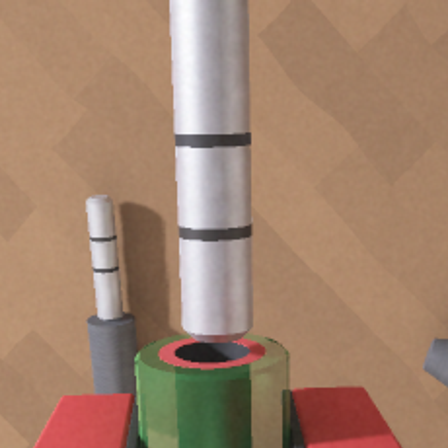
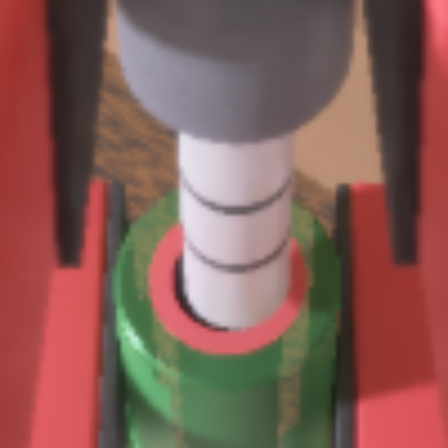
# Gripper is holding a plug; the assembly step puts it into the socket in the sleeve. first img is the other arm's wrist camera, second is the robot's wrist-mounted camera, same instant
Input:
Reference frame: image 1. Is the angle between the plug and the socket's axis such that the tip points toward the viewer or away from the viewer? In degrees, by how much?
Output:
Toward, 3 deg
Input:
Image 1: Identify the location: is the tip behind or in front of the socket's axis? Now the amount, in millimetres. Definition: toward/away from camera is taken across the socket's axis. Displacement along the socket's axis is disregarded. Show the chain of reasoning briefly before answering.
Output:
Image 1: tip at [218, 336], socket at [212, 351]
Image 2: tip at [237, 287], socket at [227, 279]
Let g be the gap along the axis, d the offset away from image 1's camera, and s the offset to the right in image 1
s ≈ 0.6 mm
In image 1 it looks 1.3 mm out along the axis: 0.96 g + 0.29 d = 1.3
In image 2 it looks -0.5 mm out along the axis: 0.37 g + 0.93 d - 0.03 s = -0.5
Solving: g = 1.7 mm, d = -1.2 mm
Answer: In front, 1.2 mm
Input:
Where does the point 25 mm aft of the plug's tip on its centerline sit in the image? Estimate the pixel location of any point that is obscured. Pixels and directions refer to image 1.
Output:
[210, 35]
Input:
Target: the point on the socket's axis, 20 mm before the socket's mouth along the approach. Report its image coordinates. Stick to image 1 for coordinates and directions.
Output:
[204, 122]
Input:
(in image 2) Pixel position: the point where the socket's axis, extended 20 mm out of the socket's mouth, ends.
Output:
[225, 141]
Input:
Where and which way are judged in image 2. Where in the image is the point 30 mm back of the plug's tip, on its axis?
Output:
[236, 40]
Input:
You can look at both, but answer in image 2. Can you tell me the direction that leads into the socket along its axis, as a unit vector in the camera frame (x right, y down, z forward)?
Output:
[-0.03, 0.52, 0.86]
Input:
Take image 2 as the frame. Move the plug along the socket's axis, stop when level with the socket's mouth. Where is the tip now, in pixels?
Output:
[237, 297]
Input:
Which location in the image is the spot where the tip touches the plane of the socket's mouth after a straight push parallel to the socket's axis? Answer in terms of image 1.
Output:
[218, 355]
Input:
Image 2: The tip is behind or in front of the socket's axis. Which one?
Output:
In front
